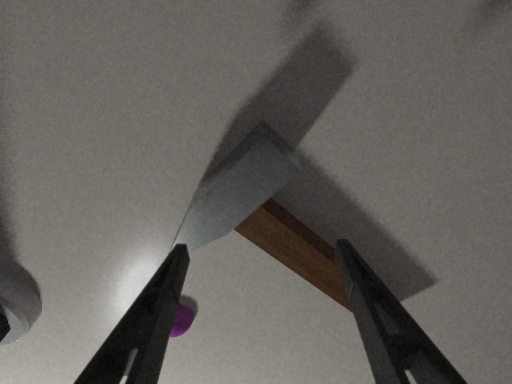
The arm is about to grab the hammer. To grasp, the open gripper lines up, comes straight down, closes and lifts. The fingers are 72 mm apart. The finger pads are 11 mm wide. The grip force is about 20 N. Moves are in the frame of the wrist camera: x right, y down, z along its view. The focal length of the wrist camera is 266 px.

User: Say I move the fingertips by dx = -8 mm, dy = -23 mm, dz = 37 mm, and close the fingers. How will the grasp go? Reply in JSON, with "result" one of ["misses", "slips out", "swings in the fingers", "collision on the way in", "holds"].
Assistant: {"result": "collision on the way in"}
